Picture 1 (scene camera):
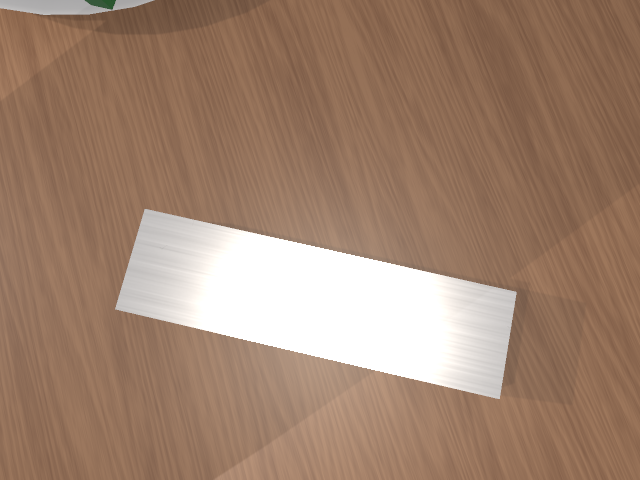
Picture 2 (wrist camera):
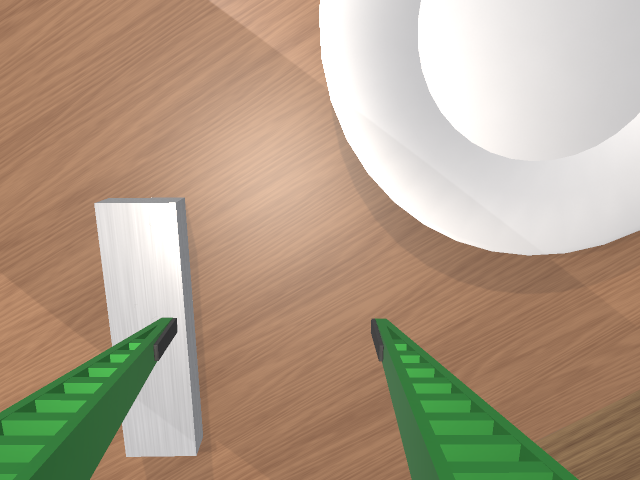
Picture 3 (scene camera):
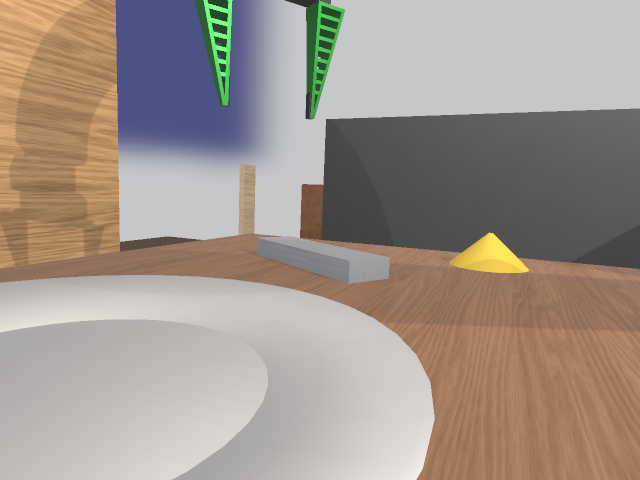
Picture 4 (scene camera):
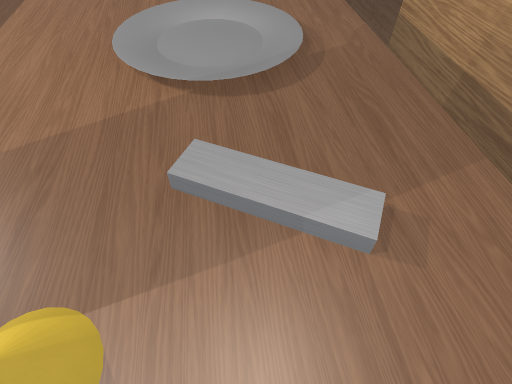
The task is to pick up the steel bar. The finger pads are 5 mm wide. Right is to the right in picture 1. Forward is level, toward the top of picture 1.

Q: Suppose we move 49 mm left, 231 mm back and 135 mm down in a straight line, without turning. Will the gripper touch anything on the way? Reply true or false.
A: true
